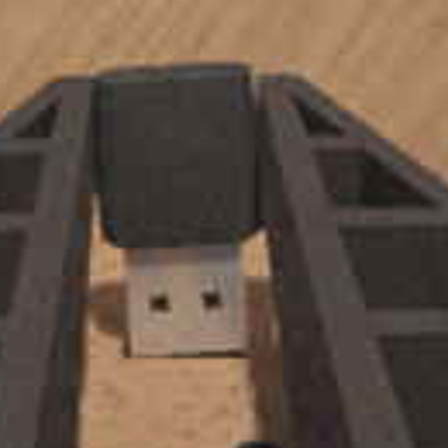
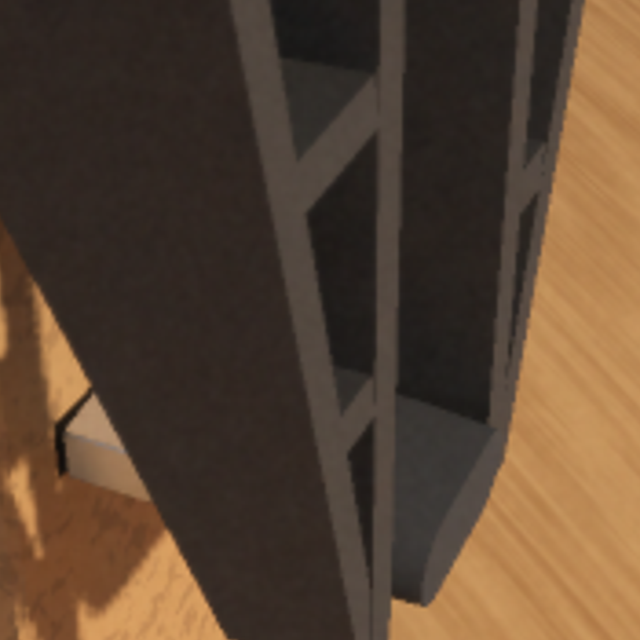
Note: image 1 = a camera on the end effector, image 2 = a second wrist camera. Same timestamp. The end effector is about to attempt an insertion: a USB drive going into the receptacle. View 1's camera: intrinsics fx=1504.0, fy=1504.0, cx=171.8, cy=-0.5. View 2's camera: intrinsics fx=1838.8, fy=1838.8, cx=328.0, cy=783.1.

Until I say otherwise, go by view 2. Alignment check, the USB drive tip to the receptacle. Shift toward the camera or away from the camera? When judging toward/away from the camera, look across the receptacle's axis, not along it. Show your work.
View 2: tip at (101,405), receptacle at (100,405)
View 1: tip at (188,346), receptacle at (184,348)
Let g be the gap along the axis, d the offset away from view 2's camera, and s the offset downward in view 2
s ≈ -0.1 mm
In view 2 it looks 0.1 mm out along the axis: 0.9 g + 0.44 d = 0.1
In view 1 it looks 0.5 mm across the axis (right is positive): -0.71 d + 0.71 s = 0.5
Solving: g = 0.5 mm, d = -0.8 mm
Answer: away
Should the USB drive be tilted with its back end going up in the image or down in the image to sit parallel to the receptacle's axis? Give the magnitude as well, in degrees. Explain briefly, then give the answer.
Tip at (101,405)
20 mm back along its center line: (346,481)
If it were straight, that would be at (340,490)
The difference has a component of 11.0 px up in the image
At about 13.95 px/mm, that's 11.0 / 13.95 = 0.8 mm
Its back end leans asin(0.8 / 20) = 2° that way, so its tip points down in the image
Answer: down, 2°
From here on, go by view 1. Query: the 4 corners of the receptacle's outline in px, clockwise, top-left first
(124,338), (244,339), (245,358), (121,358)
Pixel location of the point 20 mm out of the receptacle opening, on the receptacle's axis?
(183,162)
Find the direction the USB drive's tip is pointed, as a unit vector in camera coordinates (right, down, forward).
[0.06, 0.98, 0.17]
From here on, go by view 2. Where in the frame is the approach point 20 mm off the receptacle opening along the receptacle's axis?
(337,490)
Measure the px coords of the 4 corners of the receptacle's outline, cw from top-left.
(141,332), (144,386), (58,480), (53,426)
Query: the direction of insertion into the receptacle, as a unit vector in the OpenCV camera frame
[-0.89, -0.36, 0.26]
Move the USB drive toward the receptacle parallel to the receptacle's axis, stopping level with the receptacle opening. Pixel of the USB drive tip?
(96,403)
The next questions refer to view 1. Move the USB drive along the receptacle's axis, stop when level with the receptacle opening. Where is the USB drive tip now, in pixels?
(188,350)
